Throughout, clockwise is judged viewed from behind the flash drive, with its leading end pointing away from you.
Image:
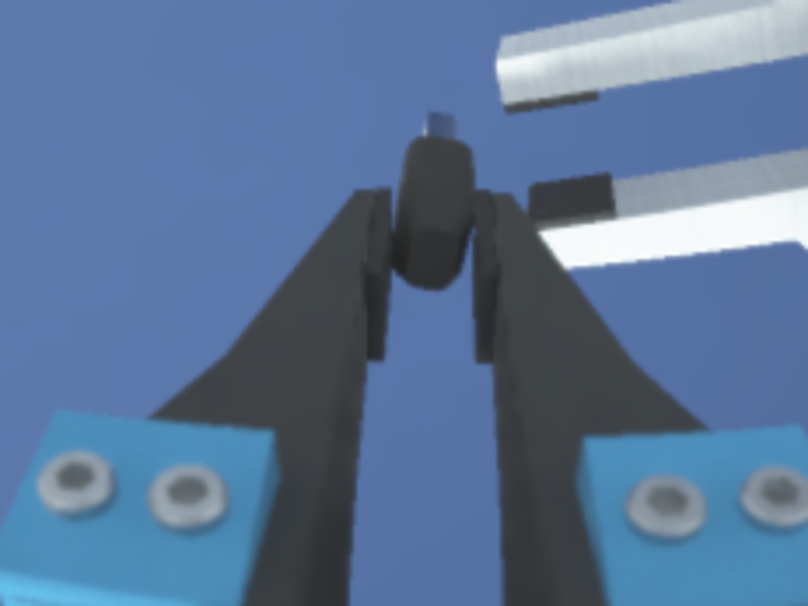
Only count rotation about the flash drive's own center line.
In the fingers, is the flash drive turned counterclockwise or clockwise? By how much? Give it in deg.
clockwise, 9°
